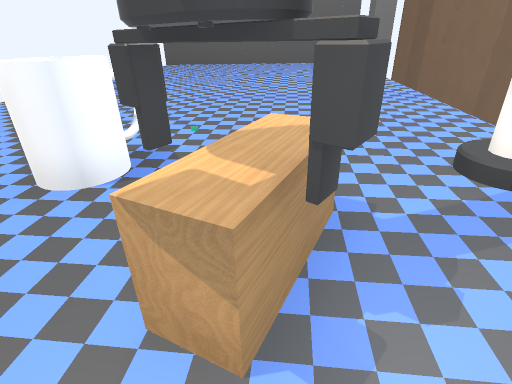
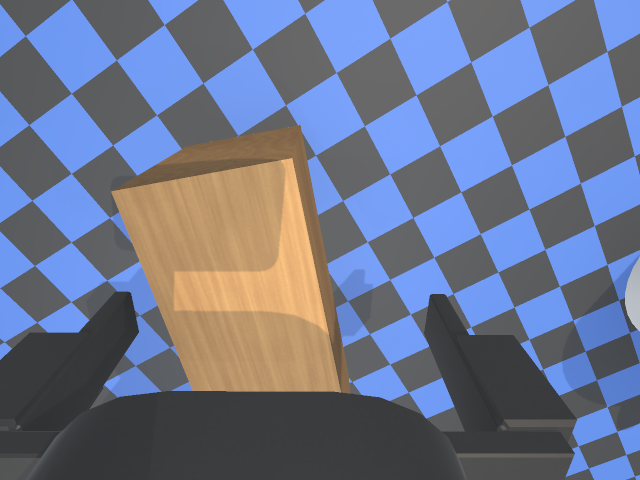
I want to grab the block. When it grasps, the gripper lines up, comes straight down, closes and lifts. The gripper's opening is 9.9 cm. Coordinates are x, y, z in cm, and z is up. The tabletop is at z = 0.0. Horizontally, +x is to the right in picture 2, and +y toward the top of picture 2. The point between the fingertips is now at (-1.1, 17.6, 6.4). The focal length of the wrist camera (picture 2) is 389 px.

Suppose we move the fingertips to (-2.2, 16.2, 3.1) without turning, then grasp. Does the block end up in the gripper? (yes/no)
yes
